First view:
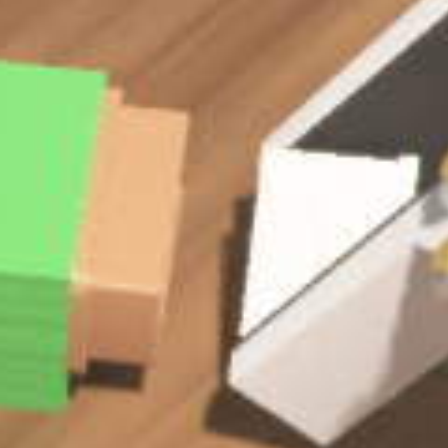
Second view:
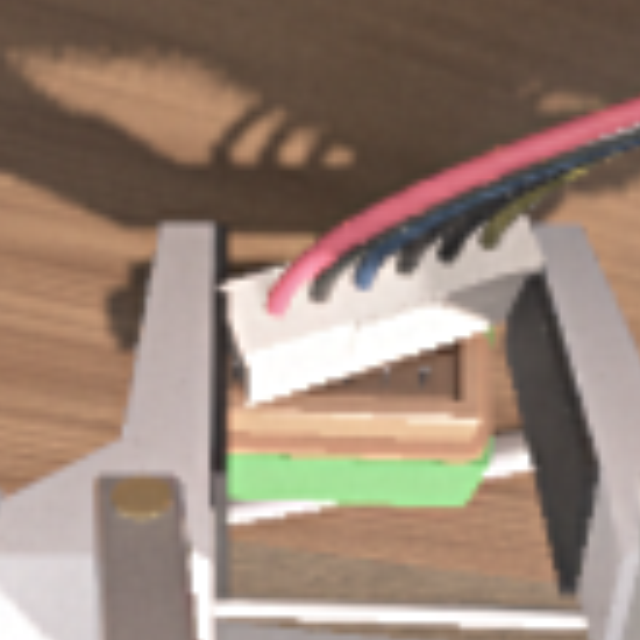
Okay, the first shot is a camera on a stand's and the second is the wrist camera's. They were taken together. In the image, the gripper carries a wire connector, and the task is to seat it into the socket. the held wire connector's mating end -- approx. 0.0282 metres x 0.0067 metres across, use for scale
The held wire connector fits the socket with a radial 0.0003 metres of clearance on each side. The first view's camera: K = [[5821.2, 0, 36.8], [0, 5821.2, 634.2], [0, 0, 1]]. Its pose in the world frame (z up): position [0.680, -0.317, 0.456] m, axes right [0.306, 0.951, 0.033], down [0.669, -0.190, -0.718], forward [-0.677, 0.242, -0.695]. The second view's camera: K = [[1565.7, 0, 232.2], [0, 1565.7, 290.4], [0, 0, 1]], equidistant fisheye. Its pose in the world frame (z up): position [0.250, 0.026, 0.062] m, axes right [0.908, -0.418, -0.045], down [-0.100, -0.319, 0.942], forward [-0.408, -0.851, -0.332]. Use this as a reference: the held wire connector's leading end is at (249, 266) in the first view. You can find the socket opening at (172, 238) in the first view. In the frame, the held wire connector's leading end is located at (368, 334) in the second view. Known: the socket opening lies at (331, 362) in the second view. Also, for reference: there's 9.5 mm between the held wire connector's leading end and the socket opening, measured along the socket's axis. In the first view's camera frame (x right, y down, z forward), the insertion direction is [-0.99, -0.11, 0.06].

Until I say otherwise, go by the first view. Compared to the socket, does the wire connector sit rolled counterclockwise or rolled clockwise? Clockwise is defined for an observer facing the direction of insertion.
counterclockwise

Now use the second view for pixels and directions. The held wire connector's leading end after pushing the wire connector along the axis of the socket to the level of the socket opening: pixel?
(361, 360)

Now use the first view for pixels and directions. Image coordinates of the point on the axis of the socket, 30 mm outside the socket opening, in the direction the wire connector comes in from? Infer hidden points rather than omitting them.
(426, 264)

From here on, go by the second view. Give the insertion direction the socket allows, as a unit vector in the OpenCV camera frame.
[0.00, 0.33, 0.94]

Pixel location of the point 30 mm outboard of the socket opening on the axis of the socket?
(350, 267)

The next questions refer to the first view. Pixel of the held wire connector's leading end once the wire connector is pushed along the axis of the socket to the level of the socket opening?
(170, 257)

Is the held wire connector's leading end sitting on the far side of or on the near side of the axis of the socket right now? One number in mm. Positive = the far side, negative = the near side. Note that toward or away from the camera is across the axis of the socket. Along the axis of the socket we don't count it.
-2.2

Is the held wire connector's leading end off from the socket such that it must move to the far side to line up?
yes

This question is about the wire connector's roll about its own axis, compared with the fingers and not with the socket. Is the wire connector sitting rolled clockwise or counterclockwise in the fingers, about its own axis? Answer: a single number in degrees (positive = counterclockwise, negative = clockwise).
18.1

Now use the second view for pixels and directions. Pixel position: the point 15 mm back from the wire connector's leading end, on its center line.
(380, 285)

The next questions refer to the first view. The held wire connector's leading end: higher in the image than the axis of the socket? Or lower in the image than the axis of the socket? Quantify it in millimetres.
lower, 2.4 mm

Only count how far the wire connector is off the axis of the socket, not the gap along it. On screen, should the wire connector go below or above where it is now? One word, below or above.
above

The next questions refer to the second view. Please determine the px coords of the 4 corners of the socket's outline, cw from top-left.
(200, 325), (462, 335), (462, 400), (197, 389)

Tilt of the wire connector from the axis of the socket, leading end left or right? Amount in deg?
0.0°
